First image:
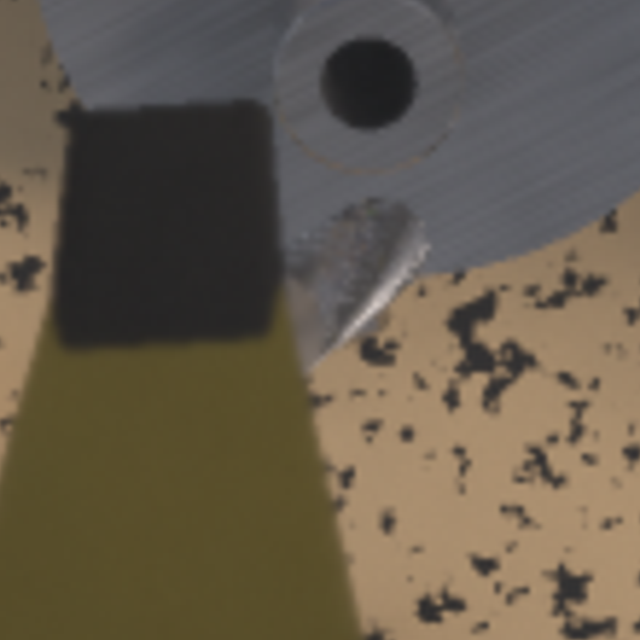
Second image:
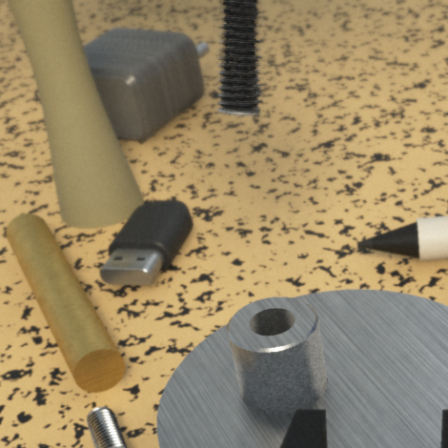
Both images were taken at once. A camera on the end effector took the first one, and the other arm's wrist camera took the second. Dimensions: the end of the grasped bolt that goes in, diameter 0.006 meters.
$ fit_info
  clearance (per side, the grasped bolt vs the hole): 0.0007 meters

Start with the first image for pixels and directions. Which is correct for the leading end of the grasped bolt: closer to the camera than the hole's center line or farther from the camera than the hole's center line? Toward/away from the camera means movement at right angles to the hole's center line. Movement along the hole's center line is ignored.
Closer

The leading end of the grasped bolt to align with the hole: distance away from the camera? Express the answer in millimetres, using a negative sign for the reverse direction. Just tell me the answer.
1

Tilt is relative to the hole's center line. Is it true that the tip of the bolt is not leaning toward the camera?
Yes

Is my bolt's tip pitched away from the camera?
Yes.

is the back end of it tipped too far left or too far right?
left

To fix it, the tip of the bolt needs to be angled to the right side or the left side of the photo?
It needs to be angled to the left side.
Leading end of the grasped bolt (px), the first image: [381, 243]
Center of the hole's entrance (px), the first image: [368, 83]
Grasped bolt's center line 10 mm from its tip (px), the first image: [332, 280]
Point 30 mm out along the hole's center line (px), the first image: [382, 225]
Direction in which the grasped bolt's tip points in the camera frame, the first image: [0.35, -0.05, 0.93]
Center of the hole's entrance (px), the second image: [272, 321]
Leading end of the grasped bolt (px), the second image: [239, 113]
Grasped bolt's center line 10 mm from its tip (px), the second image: [240, 34]
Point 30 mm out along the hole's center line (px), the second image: [240, 146]
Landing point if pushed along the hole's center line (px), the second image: [276, 320]
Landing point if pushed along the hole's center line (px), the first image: [365, 75]

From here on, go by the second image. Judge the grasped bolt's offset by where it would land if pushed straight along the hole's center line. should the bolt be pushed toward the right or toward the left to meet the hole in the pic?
toward the left

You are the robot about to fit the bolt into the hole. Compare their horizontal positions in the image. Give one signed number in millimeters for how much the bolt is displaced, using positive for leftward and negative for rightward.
-1 mm
